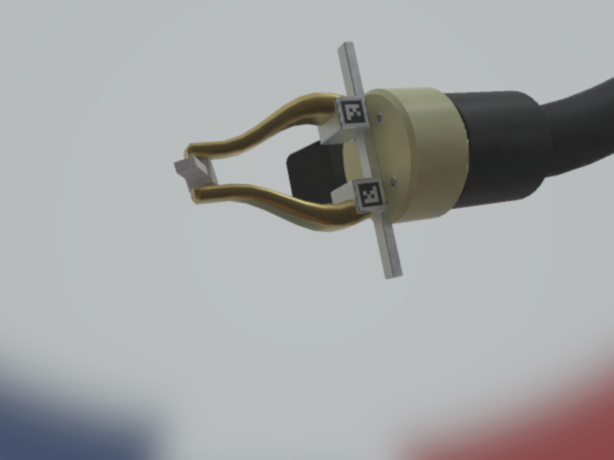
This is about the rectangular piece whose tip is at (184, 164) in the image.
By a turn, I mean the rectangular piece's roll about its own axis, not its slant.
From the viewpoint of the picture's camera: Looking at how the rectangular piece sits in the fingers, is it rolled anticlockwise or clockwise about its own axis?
Anticlockwise

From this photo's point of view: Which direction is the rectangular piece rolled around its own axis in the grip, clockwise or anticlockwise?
Anticlockwise
